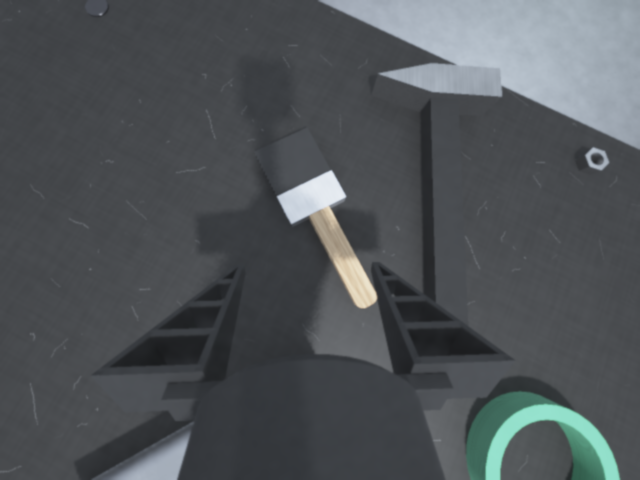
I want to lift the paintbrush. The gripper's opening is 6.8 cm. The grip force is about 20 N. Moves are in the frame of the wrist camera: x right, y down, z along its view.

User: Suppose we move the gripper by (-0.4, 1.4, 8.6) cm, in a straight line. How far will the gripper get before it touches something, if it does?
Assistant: About 7.0 cm

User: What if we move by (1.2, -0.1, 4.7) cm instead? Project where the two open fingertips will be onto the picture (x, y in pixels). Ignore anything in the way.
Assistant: (280, 259) and (375, 257)

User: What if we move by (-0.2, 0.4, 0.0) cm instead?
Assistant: (241, 276) and (368, 273)

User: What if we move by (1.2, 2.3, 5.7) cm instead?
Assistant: (282, 291) and (373, 289)

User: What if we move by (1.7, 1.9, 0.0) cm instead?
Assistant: (275, 303) and (401, 300)
